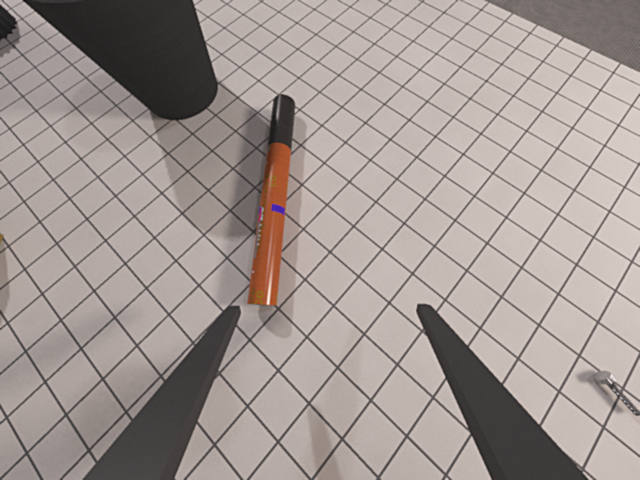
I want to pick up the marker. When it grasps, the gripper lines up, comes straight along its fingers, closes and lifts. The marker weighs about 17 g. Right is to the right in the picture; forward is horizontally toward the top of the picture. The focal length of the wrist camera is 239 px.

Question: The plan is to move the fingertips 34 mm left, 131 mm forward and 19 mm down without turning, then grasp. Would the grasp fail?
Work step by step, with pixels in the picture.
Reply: Open fingertips: (219, 101) and (329, 97)
Their height above the table: 23 mm
Way in: clear.
Between the pads: nothing. They close 7 mm short of it.
Answer: Yes
